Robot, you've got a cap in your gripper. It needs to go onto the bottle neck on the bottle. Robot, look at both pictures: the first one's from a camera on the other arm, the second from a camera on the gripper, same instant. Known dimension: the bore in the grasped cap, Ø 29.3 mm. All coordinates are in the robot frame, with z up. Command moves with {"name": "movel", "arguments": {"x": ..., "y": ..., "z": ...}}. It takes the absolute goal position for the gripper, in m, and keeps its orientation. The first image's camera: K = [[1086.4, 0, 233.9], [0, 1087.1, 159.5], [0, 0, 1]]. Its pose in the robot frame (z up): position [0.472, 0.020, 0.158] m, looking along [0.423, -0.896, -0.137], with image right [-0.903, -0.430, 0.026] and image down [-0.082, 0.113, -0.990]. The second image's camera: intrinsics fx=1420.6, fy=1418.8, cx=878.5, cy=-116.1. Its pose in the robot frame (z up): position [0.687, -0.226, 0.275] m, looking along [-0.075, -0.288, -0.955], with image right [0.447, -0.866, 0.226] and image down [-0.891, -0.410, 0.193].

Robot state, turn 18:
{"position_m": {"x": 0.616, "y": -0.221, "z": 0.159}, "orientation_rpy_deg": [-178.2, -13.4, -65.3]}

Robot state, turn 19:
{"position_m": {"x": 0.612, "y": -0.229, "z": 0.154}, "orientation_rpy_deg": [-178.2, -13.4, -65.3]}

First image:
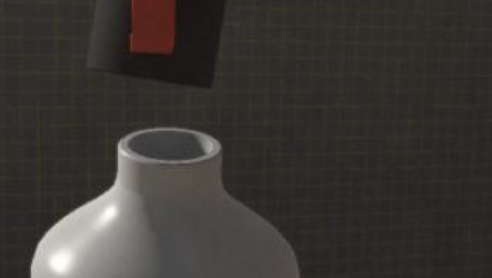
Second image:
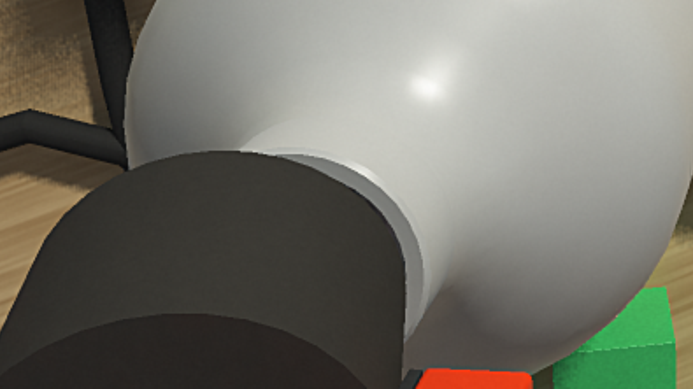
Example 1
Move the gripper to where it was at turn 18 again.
{"name": "movel", "arguments": {"x": 0.616, "y": -0.221, "z": 0.159}}
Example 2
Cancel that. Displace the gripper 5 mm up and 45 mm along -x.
{"name": "movel", "arguments": {"x": 0.567, "y": -0.229, "z": 0.159}}
